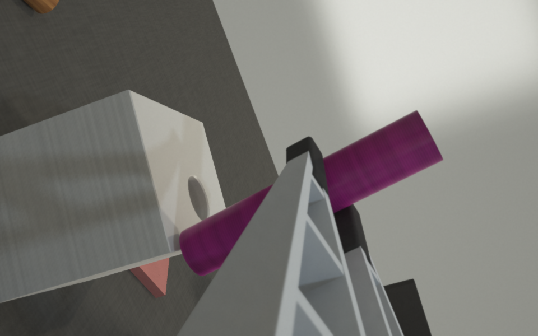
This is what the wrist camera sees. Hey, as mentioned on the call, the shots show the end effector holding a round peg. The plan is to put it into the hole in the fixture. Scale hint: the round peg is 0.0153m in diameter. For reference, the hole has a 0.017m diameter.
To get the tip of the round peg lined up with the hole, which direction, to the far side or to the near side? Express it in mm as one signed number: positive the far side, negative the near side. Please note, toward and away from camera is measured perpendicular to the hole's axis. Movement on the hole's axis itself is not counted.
28.5
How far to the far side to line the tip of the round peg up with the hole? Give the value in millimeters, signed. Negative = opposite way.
28.5
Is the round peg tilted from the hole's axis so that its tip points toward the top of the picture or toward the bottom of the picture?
Down
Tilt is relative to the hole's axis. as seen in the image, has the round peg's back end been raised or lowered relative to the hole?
it's been raised.
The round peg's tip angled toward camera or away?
away
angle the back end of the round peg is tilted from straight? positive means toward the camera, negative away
+5°
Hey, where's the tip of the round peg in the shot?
[194, 252]
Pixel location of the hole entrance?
[199, 198]
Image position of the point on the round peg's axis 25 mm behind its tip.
[263, 218]
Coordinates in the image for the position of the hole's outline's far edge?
[206, 196]
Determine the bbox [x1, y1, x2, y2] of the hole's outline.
[188, 175, 208, 220]
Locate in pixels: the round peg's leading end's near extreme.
[183, 257]
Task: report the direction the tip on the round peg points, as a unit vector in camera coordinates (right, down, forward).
[-0.85, 0.45, 0.26]
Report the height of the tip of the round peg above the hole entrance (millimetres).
3.6
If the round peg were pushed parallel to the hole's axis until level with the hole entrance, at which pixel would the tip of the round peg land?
[183, 255]
